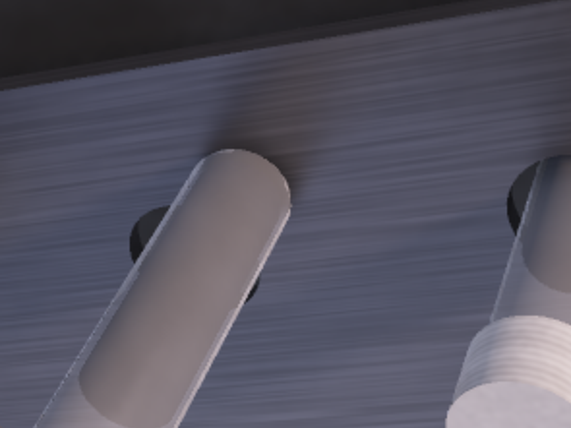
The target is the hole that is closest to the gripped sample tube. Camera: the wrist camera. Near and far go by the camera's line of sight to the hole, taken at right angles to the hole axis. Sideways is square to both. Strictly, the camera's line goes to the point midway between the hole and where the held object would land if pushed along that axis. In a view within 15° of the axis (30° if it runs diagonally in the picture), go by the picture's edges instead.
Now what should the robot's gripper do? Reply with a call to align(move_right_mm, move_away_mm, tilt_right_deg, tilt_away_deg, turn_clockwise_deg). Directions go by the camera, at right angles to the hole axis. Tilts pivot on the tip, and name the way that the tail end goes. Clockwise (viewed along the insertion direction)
align(-0.8, 9.8, 1, -1, 0)
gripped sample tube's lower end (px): (245, 187)
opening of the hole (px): (194, 259)
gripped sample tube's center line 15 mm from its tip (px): (170, 317)
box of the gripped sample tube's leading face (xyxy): [200, 148, 290, 224]
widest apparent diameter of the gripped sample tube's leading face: 95 px
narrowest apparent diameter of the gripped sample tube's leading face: 68 px
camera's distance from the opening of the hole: 13.8 cm
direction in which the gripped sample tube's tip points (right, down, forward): [0.25, -0.59, 0.76]
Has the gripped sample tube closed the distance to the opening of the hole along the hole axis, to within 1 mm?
yes
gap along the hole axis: 0 mm
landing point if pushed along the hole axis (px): (246, 185)
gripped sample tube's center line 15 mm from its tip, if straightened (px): (176, 316)
